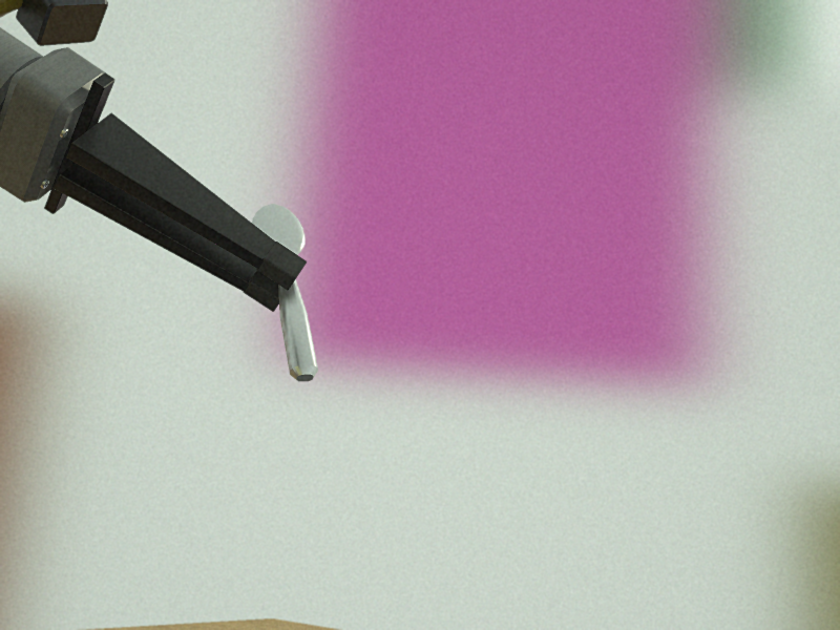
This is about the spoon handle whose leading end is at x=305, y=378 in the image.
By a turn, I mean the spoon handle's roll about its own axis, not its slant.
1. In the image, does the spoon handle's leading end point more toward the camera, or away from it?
toward
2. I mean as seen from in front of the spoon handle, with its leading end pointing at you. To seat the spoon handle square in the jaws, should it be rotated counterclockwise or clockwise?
clockwise
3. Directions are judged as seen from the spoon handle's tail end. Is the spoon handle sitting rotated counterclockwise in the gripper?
no
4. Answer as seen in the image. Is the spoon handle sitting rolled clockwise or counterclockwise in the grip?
counterclockwise
